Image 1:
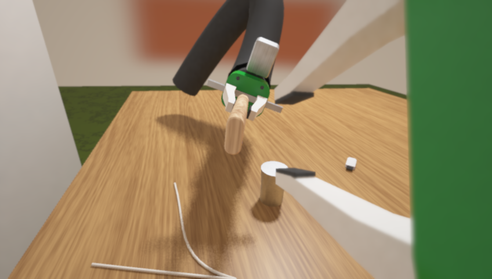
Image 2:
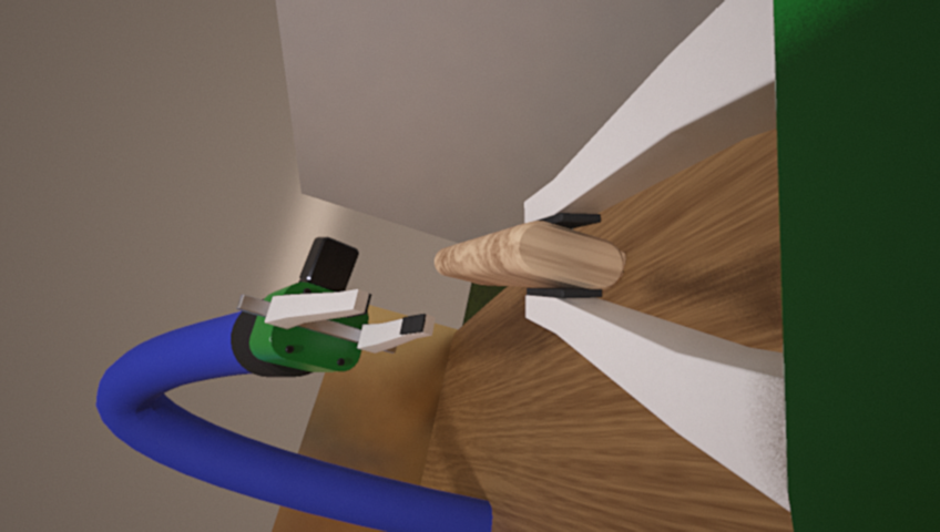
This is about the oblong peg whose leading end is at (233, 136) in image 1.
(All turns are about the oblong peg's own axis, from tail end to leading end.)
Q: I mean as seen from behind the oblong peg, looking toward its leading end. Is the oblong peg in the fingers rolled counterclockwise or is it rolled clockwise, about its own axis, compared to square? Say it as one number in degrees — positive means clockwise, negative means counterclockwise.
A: 13.6
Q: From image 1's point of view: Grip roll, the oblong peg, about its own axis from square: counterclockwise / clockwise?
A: Counterclockwise
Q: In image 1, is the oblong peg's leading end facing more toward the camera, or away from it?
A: Toward
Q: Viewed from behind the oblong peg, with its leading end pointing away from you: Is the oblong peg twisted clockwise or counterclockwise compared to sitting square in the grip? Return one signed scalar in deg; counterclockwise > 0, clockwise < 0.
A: -13.6
